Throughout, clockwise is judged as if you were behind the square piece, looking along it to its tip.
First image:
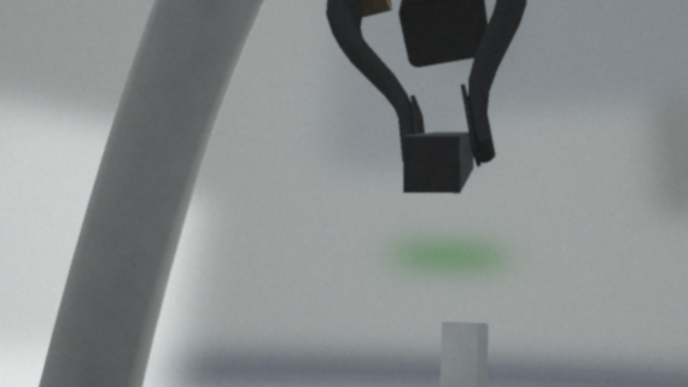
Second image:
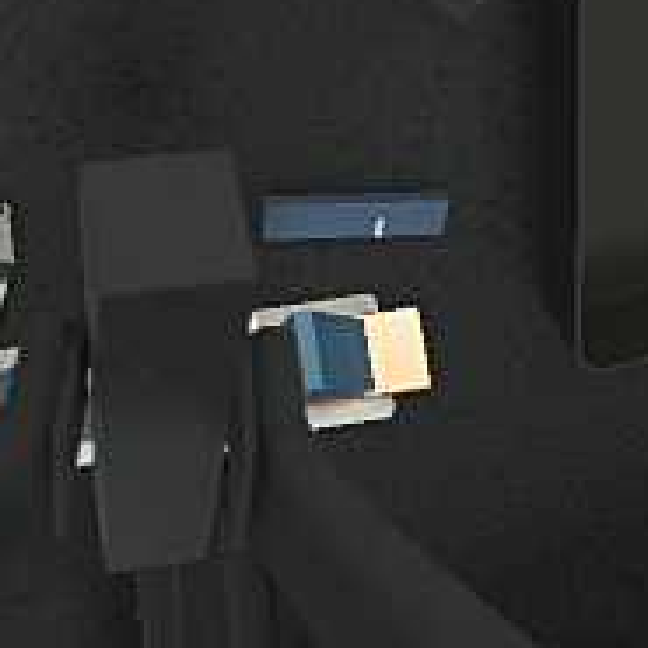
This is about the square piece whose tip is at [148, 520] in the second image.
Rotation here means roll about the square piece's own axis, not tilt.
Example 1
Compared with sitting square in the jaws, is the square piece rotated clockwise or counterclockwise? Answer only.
counterclockwise

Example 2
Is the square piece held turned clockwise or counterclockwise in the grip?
counterclockwise
